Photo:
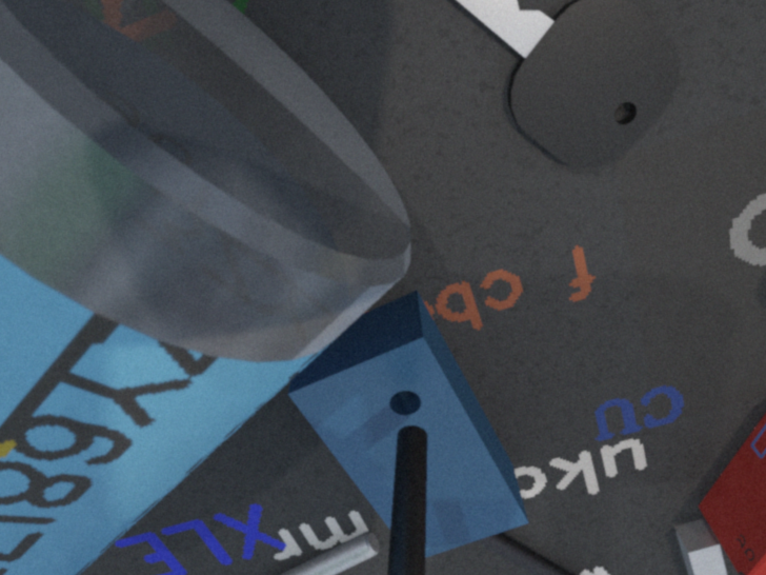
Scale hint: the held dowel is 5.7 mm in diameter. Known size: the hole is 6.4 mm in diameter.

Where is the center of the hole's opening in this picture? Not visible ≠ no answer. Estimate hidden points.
[405, 403]
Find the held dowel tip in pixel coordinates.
[412, 434]
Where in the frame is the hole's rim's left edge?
[389, 404]
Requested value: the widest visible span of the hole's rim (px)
32
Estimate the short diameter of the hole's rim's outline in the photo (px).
25
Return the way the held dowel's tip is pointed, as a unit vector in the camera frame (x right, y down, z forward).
[0.07, -0.57, 0.82]
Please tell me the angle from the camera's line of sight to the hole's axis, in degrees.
41
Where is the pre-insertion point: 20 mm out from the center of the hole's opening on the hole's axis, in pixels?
[410, 481]
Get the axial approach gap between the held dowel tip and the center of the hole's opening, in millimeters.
8.8
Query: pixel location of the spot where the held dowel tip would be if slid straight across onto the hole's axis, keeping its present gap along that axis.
[407, 434]
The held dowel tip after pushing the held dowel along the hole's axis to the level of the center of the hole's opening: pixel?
[409, 403]
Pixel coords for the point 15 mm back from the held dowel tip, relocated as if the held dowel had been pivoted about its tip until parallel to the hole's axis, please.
[417, 499]
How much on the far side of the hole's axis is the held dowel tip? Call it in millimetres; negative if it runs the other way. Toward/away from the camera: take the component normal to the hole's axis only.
+0.1
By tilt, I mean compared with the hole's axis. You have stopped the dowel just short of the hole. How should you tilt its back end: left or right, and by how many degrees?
Right, 6°
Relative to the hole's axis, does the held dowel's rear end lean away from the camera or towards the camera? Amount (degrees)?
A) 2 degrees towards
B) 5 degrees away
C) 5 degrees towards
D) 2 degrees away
B
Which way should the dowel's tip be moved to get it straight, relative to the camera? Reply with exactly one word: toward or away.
away
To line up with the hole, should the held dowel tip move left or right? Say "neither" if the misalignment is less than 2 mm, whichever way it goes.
neither
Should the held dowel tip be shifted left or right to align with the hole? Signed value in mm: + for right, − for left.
-0.9
